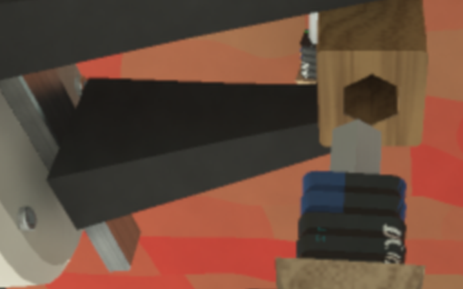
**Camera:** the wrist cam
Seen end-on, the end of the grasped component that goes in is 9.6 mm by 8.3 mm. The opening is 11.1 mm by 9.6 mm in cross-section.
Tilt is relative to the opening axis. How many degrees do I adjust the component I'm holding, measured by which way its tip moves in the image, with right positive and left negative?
-3°

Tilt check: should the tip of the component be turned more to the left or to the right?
left

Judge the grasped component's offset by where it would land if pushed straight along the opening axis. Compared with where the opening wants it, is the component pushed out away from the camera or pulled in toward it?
Pushed out

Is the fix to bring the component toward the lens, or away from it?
Toward the lens, 1 mm.

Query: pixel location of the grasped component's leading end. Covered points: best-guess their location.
x=356, y=140

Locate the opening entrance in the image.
x=371, y=101

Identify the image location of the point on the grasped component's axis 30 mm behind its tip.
x=350, y=272

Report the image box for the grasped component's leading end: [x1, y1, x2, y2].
[333, 120, 380, 159]

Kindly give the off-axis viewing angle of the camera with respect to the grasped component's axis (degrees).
40°

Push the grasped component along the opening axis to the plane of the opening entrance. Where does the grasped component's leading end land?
x=356, y=107

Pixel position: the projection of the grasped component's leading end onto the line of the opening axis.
x=372, y=134
